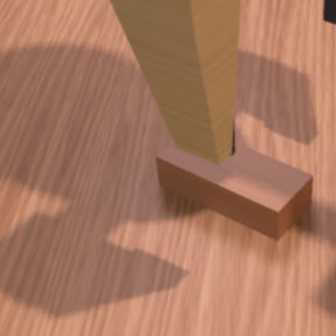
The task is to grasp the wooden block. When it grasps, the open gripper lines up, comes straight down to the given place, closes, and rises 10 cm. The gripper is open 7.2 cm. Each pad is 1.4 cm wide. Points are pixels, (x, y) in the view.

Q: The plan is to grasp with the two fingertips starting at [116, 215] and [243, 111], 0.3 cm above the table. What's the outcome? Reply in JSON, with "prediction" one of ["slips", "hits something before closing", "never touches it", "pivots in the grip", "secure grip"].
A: {"prediction": "secure grip"}
